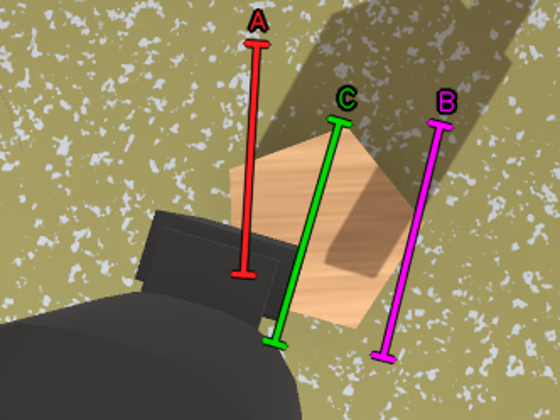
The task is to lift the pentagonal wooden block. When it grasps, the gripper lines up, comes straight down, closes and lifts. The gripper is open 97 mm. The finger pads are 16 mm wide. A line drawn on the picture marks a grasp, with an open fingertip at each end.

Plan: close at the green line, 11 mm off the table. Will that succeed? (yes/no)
yes
